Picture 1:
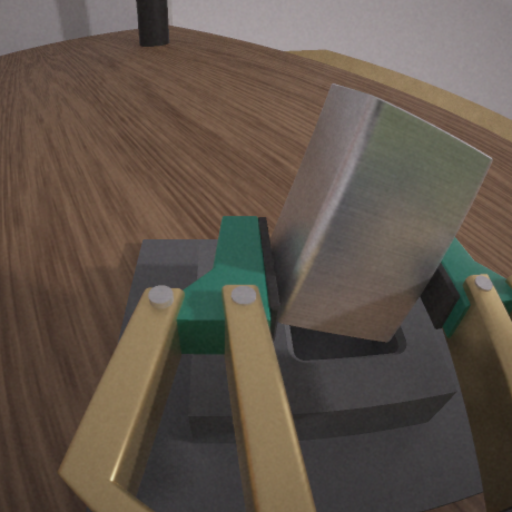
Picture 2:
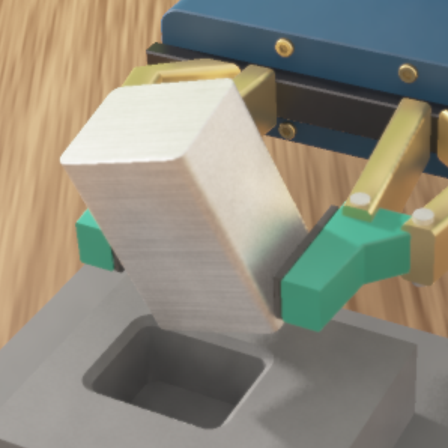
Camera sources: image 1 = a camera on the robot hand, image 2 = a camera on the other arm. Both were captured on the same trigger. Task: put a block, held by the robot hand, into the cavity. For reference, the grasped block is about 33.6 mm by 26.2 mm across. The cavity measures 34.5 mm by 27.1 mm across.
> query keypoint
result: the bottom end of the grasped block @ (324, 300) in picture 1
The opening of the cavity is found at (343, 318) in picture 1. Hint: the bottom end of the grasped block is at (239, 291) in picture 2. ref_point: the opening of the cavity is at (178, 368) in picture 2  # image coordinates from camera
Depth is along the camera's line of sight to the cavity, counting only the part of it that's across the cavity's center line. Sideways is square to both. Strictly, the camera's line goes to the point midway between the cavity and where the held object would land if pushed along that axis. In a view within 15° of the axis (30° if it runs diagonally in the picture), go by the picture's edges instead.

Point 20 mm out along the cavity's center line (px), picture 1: (358, 274)
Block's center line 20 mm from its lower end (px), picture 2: (203, 226)
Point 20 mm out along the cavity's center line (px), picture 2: (172, 301)

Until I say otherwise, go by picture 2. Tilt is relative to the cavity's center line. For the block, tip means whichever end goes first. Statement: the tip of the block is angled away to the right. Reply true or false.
true

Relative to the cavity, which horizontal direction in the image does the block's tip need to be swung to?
Left
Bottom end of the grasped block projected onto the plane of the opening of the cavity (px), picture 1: (311, 345)
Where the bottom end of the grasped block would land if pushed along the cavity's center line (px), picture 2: (243, 358)

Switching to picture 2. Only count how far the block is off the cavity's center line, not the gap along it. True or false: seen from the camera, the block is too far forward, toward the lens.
False

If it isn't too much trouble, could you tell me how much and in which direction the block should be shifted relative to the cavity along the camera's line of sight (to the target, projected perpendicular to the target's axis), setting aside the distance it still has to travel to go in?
2 mm toward the camera
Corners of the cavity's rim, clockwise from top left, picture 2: (144, 316), (270, 354), (215, 426), (85, 383)
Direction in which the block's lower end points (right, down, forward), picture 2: [0.40, 0.74, 0.55]

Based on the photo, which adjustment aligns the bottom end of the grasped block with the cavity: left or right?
Left

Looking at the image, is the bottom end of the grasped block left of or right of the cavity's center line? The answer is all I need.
Right
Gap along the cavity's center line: 0.020 m
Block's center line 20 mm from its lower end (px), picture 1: (359, 234)
